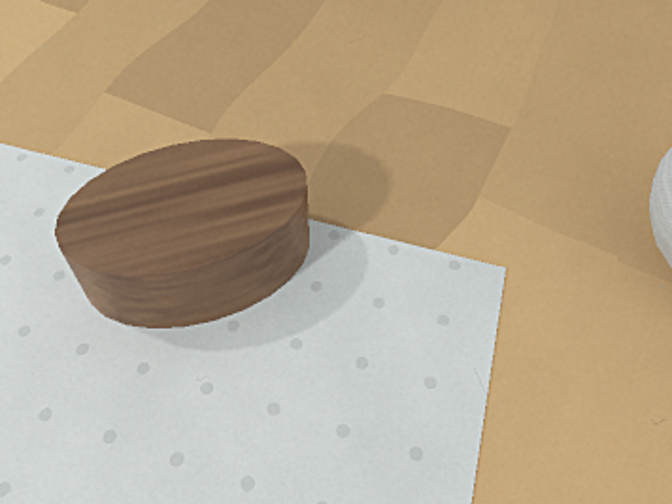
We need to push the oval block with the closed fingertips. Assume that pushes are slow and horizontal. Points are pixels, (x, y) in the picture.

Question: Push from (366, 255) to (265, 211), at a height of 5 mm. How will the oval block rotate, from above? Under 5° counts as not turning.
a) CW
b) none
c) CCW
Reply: c
